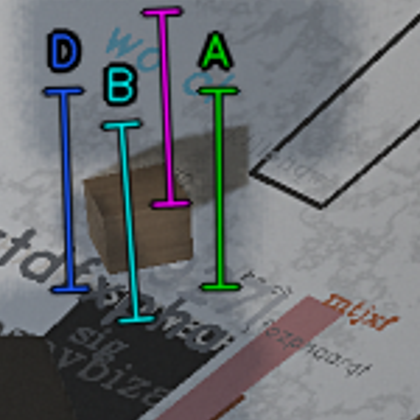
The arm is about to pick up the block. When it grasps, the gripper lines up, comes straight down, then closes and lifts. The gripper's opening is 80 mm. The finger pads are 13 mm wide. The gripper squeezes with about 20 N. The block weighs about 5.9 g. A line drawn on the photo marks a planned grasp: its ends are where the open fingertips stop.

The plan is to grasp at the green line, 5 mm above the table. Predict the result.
The fingers miss it, and close on air.
